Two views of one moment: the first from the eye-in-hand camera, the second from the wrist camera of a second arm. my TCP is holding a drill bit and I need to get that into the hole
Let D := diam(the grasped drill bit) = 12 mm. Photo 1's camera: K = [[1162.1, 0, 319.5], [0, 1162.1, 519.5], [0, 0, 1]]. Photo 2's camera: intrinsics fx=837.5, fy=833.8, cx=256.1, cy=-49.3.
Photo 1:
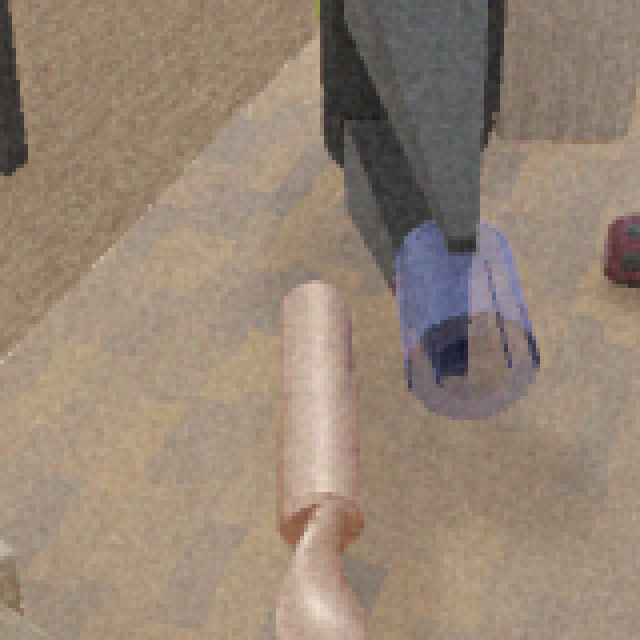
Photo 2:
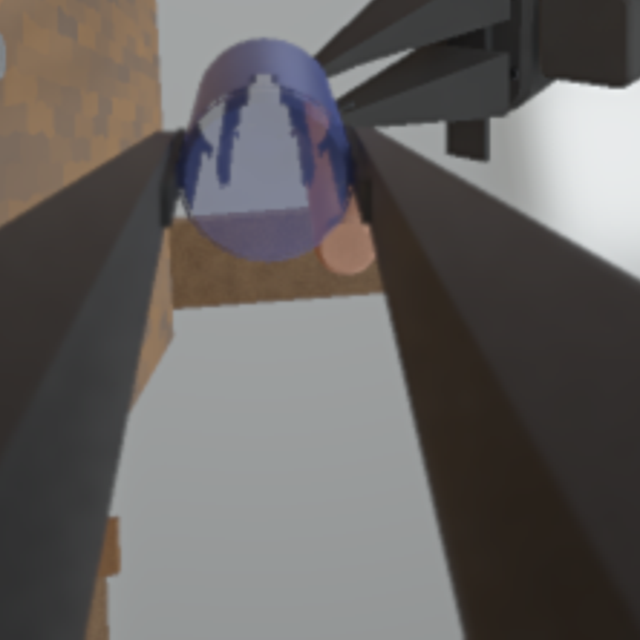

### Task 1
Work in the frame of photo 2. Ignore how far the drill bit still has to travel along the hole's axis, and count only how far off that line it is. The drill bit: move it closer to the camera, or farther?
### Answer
Closer
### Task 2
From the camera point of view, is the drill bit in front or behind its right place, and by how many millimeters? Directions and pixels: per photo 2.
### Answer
Behind, 30.4 mm
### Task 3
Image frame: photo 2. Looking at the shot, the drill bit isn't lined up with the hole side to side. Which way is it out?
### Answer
Right
